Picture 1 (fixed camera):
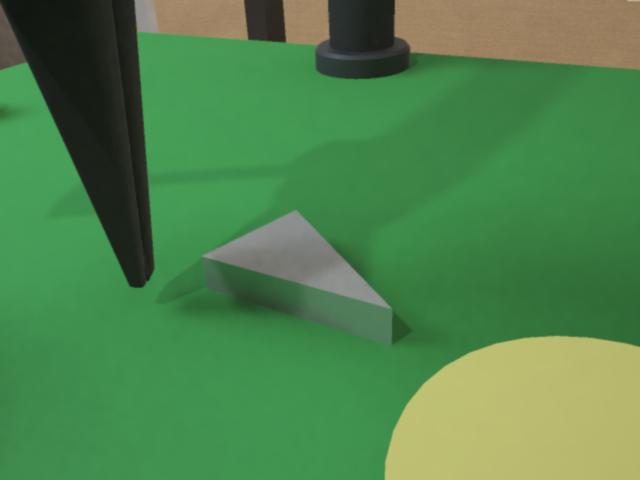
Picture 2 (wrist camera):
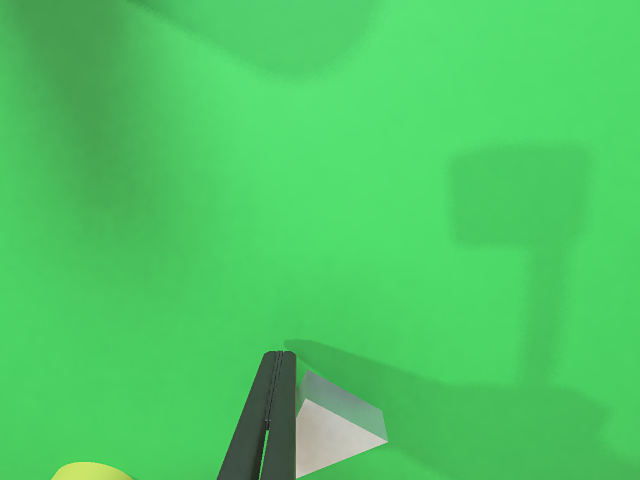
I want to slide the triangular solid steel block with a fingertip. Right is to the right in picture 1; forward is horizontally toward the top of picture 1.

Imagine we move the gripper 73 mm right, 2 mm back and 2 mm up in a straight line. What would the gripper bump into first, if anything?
The triangular solid steel block
